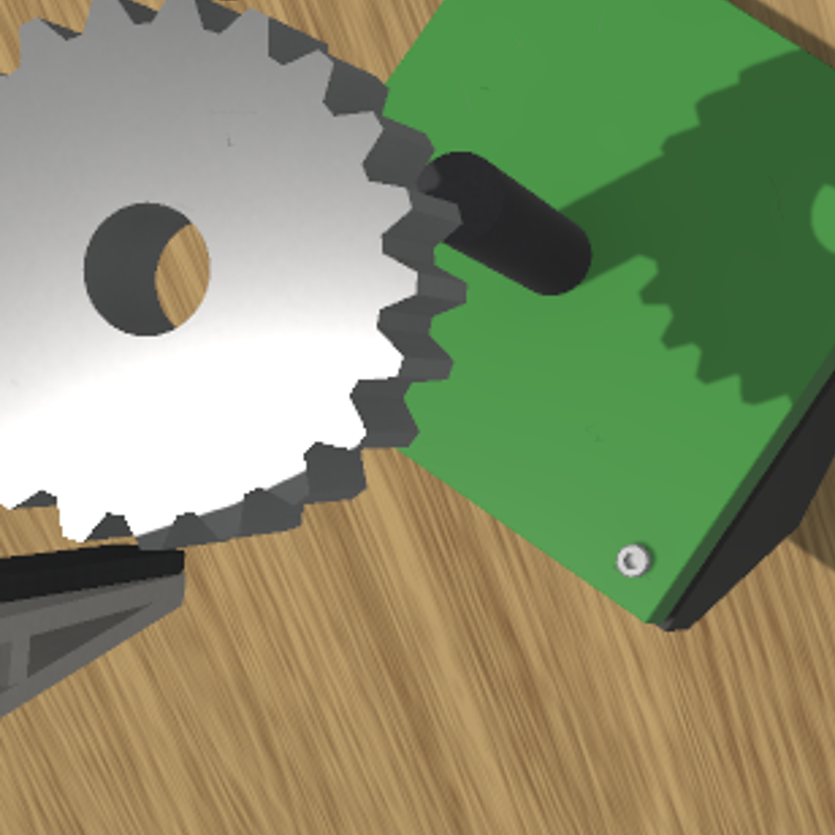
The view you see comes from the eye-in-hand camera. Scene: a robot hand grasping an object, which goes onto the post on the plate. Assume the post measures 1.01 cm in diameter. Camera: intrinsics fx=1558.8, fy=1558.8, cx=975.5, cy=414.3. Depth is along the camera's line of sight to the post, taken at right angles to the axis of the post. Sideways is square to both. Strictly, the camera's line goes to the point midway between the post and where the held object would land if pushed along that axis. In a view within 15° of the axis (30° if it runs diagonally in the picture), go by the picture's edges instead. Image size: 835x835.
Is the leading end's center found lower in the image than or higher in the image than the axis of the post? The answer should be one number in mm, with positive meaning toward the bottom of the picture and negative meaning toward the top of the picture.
+17
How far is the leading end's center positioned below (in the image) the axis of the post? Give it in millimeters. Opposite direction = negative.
+17
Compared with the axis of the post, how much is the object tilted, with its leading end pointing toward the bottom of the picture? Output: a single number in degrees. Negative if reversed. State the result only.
-6
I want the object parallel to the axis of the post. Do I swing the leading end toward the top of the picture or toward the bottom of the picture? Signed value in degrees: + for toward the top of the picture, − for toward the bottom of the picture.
-6
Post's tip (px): (457, 197)
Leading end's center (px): (214, 280)
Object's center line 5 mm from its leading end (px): (178, 274)
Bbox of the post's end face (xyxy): [411, 151, 503, 243]
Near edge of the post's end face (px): (498, 216)
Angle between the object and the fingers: 0°
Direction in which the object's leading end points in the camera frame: [0.09, 0.00, 1.00]
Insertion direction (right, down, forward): [0.07, 0.11, 0.99]
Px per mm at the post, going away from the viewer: 9.0
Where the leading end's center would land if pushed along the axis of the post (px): (402, 346)
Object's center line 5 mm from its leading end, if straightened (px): (180, 267)
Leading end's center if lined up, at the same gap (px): (286, 90)
